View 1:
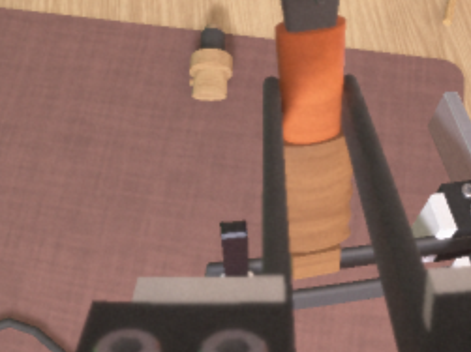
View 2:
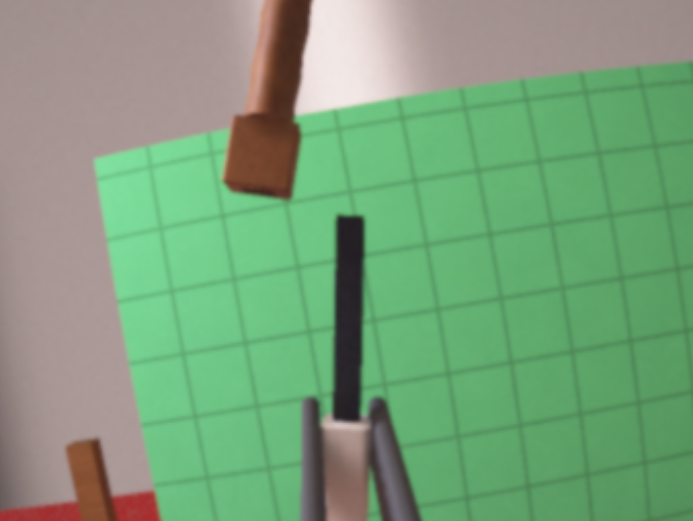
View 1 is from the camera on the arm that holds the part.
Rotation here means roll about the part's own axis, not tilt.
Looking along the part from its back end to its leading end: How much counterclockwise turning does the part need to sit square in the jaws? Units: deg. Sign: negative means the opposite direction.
-9

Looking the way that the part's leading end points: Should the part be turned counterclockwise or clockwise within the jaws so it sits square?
clockwise

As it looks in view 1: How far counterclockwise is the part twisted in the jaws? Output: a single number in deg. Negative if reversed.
9
